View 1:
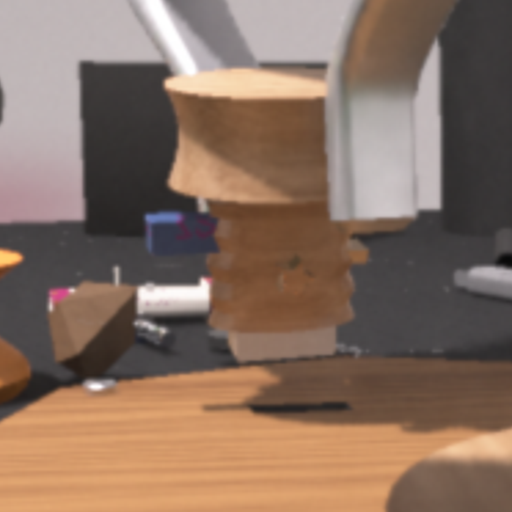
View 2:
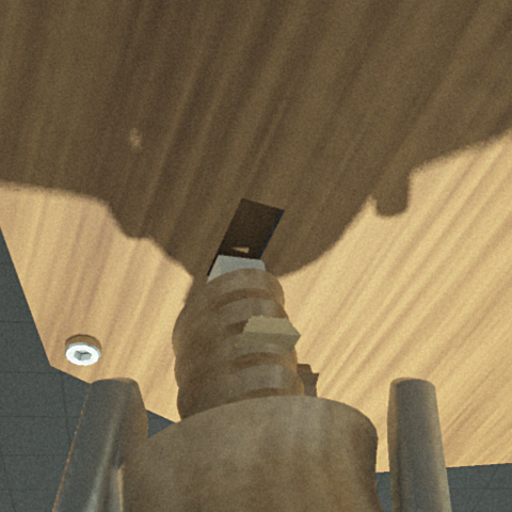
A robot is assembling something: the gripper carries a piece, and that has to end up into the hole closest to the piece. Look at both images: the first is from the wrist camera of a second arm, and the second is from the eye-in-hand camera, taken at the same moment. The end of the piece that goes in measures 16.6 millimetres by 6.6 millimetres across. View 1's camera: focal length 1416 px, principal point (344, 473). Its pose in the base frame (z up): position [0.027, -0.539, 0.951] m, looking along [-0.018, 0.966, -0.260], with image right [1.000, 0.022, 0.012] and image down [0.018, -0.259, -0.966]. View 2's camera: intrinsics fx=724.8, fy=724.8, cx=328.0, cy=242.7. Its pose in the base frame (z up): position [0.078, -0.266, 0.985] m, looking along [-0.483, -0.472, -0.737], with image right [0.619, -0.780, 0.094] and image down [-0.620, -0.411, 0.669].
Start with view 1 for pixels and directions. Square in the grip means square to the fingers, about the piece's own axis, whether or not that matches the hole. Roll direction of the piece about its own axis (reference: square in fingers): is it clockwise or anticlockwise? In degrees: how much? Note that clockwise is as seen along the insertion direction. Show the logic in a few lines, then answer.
Across its tip, its midline runs from (235, 355) to (328, 348)
Square in the fingers, that would run from (242, 361) to (320, 343)
So it's rolled about 23° clockwise
Final answer: Clockwise, 23°

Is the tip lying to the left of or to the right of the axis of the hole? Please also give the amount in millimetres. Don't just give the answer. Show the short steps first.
Tip at (282, 352), hole at (300, 407)
Gap along the axis ≈ 9.0 mm
Pushed straight in, it lands at (282, 405)
Its miss has a component of 18.1 px to the left
Scale that way ≈ 6.0 px/mm
Offset = 18.1 / 6.0 = 3.0 mm
Final answer: Left, 3.0 mm

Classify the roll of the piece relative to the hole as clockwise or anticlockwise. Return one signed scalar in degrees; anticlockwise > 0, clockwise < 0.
2

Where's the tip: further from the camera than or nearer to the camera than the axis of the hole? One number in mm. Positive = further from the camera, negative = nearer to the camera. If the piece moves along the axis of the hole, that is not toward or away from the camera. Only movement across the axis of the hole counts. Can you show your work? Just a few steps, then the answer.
View 1: tip at (282, 352), hole at (300, 407)
View 2: tip at (223, 293), hole at (244, 243)
Let g be the gap along the axis, d the offset away from view 1's camera, and s the offset to the right in view 1
s ≈ -3.0 mm
In view 1 it looks 9.2 mm out along the axis: 0.98 g + 0.21 d = 9.2
In view 2 it looks -3.2 mm across the axis (right is positive): -0.86 d + 0.52 s = -3.2
Solving: g = 9.0 mm, d = 1.9 mm
Final answer: 1.9

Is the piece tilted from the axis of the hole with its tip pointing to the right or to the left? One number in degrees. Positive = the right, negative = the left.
1

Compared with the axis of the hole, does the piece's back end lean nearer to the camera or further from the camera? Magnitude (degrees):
Nearer, 8°
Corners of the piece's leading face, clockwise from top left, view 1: (231, 349), (323, 342), (333, 354), (239, 361)
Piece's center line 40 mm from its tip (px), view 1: (279, 105)
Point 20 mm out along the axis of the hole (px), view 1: (300, 287)
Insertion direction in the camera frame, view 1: [-0.01, 0.97, 0.26]
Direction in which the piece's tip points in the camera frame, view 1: [0.00, 0.92, 0.40]
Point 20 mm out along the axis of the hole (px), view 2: (245, 342)
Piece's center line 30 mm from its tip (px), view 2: (250, 485)
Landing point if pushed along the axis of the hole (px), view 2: (224, 251)
